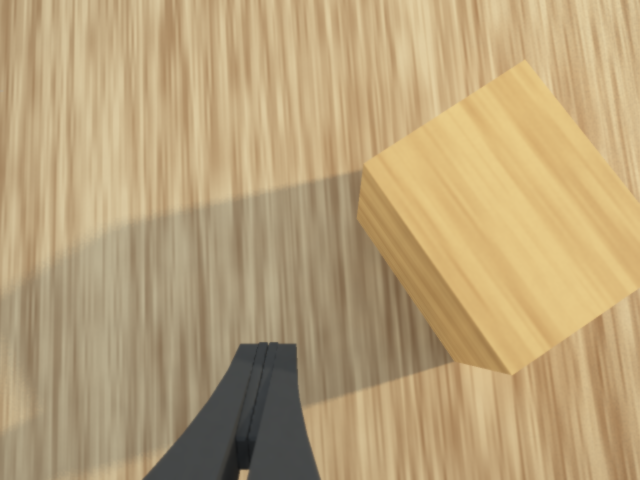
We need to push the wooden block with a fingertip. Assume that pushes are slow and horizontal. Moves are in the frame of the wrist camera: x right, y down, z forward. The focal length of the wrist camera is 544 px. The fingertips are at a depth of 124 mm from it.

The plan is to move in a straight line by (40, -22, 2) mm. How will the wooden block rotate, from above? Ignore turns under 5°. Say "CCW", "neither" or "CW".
neither

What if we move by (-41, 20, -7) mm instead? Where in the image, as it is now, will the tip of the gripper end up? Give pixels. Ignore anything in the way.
(79, 453)

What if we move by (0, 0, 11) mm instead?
(273, 345)

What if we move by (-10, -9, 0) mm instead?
(227, 315)
